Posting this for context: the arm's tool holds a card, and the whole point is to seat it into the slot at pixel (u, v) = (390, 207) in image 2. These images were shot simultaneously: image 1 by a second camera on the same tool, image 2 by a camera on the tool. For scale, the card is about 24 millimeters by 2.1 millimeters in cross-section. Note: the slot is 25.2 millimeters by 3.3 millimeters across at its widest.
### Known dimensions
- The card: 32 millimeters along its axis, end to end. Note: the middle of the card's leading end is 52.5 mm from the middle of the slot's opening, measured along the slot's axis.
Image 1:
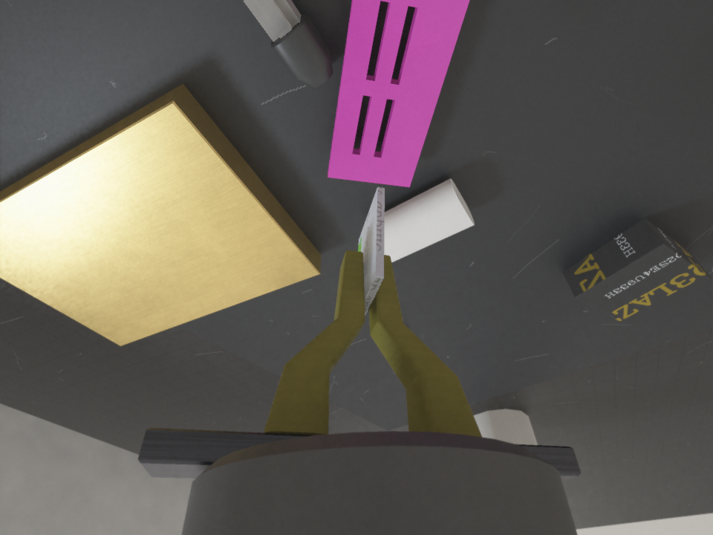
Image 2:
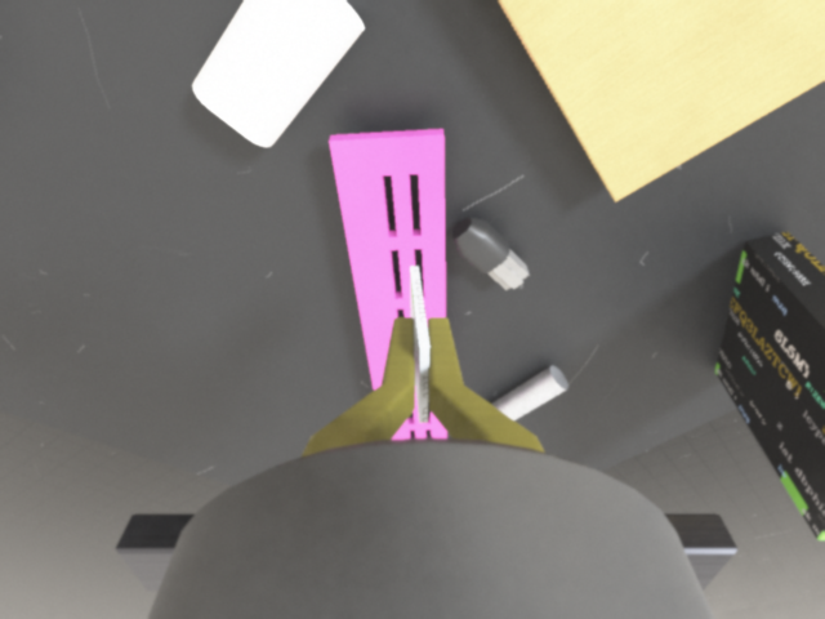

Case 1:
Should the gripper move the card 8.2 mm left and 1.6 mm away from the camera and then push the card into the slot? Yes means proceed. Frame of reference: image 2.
No. Swing the card's tail end 3° left and 6° away from the camera, pivoting on its leading end. Roll it 3° counterclockwise, as seen from its tail end. Then make that move, and push it straight in.
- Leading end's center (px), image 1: (370, 215)
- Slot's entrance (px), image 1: (383, 130)
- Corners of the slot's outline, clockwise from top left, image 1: (386, 98), (395, 100), (381, 157), (373, 156)
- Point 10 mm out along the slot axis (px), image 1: (386, 143)
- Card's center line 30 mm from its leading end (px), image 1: (367, 296)
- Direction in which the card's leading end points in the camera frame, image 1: [0.05, -0.79, 0.61]
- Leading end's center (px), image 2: (414, 303)
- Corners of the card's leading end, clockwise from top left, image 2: (410, 266), (418, 265), (417, 336), (410, 336)
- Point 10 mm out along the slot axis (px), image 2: (389, 223)
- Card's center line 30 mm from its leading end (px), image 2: (423, 381)
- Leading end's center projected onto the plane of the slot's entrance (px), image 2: (413, 204)
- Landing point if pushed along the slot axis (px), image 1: (363, 129)
